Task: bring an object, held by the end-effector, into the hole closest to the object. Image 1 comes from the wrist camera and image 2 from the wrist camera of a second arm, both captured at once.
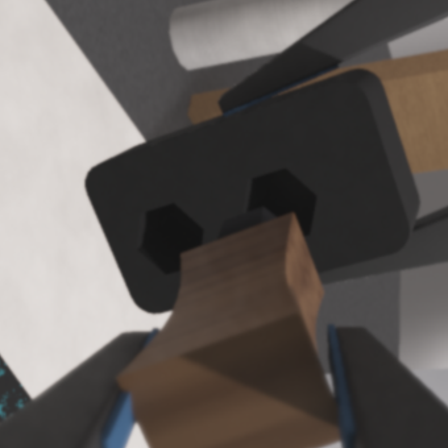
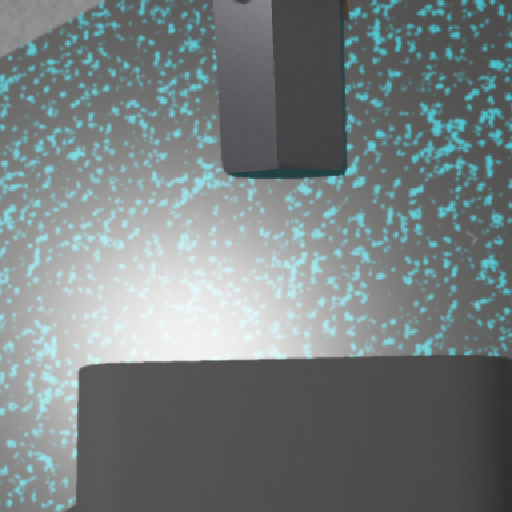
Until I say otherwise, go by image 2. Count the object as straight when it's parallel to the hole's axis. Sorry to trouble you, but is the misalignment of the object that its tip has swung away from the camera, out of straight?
Yes
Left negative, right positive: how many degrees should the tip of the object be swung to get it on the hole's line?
-1.6°
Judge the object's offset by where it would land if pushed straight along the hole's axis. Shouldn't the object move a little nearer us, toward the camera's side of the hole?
No
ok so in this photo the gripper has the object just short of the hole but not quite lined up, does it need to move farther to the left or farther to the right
farther to the right
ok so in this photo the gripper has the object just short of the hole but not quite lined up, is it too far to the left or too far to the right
too far to the left
